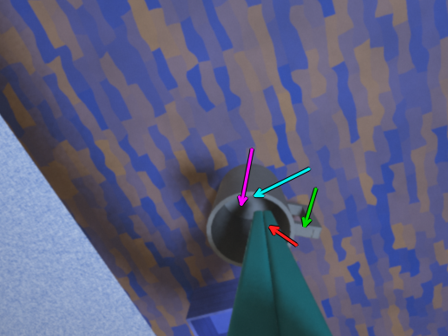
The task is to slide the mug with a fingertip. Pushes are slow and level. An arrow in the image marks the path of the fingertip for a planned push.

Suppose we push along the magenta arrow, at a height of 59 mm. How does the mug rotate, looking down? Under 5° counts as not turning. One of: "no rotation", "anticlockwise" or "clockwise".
anticlockwise

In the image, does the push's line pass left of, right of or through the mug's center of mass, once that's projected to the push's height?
Left of it

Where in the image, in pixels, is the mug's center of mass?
[256, 207]

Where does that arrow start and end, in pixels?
From [252, 149] to [241, 204]
